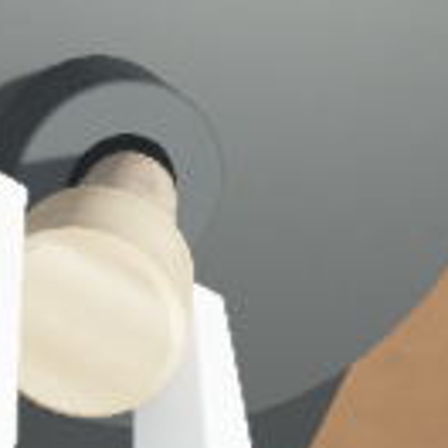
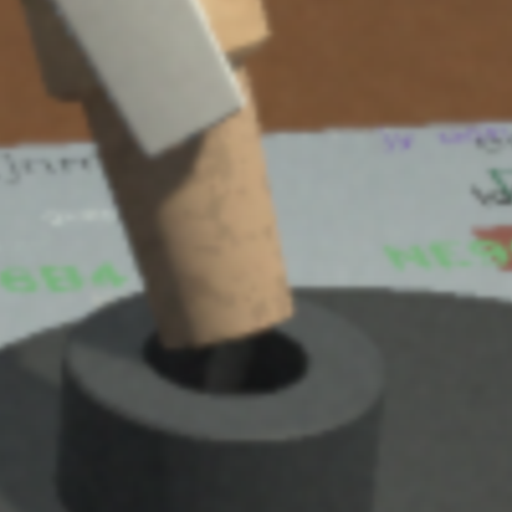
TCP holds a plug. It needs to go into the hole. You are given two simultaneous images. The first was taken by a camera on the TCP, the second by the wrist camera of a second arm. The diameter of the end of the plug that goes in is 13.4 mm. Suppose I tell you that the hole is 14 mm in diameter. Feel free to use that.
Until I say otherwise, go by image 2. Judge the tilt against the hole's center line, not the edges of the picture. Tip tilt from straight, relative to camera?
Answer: 19° toward the camera.
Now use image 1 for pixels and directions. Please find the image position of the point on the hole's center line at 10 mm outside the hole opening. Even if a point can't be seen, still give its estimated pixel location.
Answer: (151, 220)
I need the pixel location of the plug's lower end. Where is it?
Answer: (129, 197)
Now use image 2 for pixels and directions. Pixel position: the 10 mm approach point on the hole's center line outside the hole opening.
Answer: (235, 247)
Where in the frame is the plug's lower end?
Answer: (228, 327)
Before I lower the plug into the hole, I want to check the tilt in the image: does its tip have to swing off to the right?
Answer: No
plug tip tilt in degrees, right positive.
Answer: 20
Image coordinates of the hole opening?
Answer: (225, 356)
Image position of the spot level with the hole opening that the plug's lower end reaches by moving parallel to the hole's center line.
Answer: (225, 356)
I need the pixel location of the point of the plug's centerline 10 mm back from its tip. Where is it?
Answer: (196, 210)
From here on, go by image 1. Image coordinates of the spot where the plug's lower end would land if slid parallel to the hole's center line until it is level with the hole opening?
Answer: (121, 189)
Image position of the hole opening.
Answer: (121, 189)
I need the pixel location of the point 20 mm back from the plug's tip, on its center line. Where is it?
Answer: (102, 266)
